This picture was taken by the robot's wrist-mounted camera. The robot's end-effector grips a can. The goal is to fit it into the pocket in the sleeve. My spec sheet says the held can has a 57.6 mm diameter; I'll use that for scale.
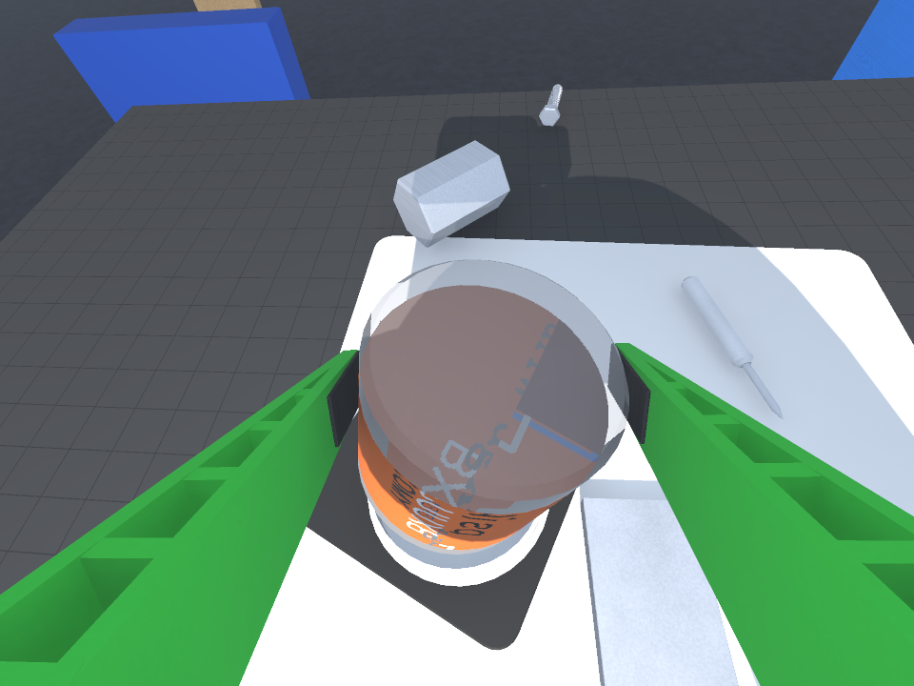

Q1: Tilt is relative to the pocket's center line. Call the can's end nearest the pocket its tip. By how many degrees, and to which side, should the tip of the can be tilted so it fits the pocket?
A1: 14° to the right
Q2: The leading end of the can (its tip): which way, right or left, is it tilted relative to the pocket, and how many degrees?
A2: Left, 14°
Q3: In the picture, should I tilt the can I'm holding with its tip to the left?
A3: No
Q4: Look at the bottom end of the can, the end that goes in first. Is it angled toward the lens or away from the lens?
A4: away
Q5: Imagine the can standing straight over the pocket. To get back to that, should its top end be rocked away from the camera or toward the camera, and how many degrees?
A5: Away from the camera, 3 degrees.
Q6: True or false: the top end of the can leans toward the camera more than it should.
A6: True
